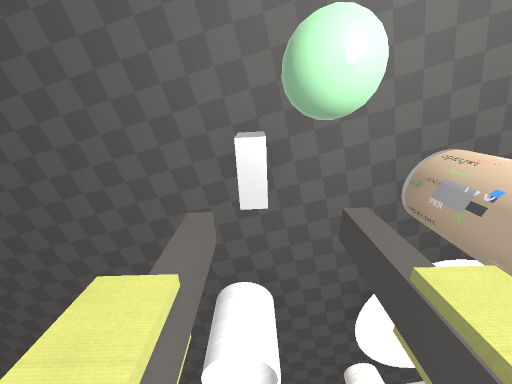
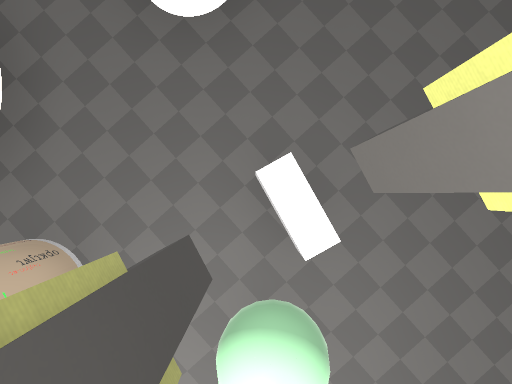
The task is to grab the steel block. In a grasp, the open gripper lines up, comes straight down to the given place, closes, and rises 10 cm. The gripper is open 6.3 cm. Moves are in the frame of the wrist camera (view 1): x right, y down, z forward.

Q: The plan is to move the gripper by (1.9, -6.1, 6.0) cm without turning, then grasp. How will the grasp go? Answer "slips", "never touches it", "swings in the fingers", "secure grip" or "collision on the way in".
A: collision on the way in

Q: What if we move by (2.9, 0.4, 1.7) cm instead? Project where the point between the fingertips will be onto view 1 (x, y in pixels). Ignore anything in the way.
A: (323, 225)

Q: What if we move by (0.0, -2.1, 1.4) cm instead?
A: (274, 183)

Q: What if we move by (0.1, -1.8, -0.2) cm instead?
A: (279, 188)

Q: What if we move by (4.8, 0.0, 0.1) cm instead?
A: (371, 224)

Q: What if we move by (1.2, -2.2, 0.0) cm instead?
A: (301, 179)

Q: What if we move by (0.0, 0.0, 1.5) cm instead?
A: (274, 220)

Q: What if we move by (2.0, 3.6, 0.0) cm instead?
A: (316, 294)

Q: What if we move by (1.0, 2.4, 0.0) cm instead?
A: (297, 272)
